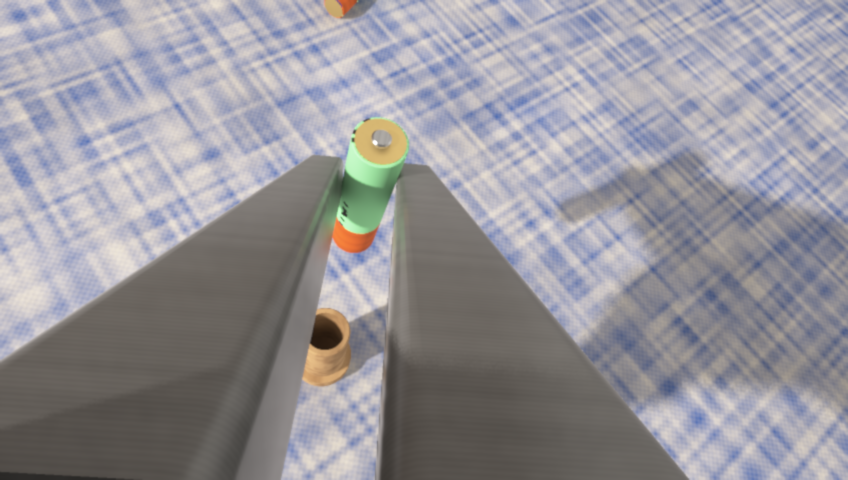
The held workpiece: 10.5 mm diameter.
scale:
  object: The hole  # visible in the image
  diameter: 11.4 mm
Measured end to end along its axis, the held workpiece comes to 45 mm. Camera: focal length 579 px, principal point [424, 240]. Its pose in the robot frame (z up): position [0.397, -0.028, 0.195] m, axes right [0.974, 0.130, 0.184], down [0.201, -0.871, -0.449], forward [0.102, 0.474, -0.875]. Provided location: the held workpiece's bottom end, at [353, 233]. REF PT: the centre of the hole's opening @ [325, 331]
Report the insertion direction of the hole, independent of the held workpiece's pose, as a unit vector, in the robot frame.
[0.00, 0.00, -1.00]
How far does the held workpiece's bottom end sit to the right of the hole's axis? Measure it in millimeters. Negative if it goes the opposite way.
3.7
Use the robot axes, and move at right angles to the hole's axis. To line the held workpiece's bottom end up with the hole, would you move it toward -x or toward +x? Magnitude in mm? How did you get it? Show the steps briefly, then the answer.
Move to the right ≈ -3.7 mm, along [1.00, 0.07, 0.00]
Move further from the camera ≈ -13.4 mm, along [-0.07, 1.00, 0.00]
x: -3.7 × 1.0 + -13.4 × -0.07 = -2.8 mm
Answer: 2.8 mm -x
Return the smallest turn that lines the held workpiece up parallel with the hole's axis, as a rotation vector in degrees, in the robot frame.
[-5, -3, 0]
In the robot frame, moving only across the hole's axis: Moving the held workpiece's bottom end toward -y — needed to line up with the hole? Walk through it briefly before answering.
Move to the right ≈ -3.7 mm, along [1.00, 0.07, 0.00]
Move further from the camera ≈ -13.4 mm, along [-0.07, 1.00, 0.00]
y: -3.7 × 0.07 + -13.4 × 1.0 = -13.7 mm
Answer: yes
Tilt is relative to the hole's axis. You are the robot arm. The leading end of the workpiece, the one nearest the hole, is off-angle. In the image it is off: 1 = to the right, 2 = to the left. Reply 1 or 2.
2
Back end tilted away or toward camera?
toward
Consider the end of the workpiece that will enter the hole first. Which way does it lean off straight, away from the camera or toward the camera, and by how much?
Away from the camera, 5°
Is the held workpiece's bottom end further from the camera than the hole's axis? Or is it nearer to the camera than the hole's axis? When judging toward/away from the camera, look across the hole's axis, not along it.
further
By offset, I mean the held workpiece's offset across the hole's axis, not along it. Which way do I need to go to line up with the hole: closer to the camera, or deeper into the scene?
Closer to the camera.
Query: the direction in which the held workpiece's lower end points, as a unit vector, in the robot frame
[-0.05, 0.08, -1.00]
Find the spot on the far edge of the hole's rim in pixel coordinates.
[327, 312]
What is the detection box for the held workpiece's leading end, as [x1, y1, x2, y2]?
[332, 215, 373, 252]
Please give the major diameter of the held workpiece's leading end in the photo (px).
41
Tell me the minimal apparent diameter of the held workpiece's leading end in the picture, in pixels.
37
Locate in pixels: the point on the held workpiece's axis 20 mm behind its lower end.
[363, 199]
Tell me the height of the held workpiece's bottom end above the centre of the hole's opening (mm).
37.6
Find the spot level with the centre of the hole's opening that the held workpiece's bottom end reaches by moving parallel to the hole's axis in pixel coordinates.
[343, 290]
